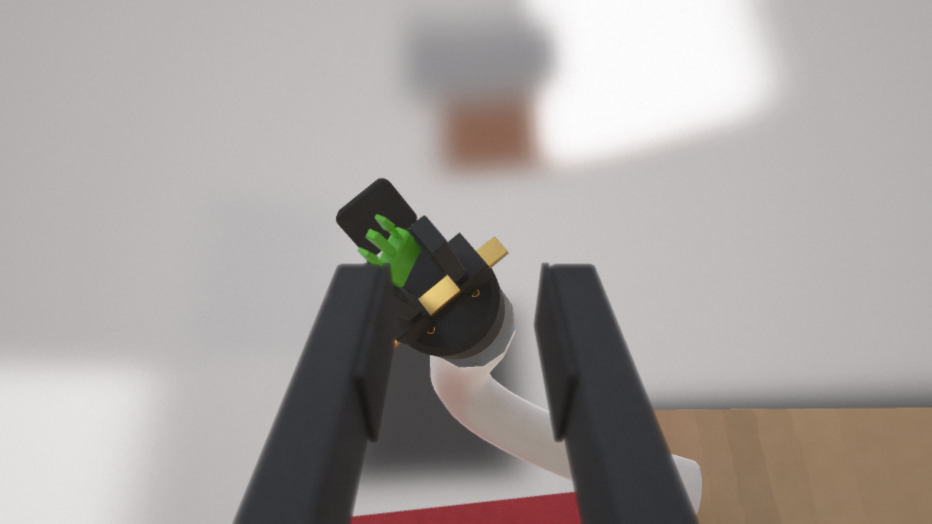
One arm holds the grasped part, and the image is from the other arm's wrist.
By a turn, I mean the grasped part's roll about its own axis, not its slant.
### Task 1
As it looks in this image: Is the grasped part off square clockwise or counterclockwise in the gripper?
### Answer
counterclockwise
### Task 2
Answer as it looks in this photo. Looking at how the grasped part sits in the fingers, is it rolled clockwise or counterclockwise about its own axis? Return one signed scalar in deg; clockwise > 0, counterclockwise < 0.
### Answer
-26
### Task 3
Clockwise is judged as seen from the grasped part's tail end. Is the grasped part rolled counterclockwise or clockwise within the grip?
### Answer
clockwise
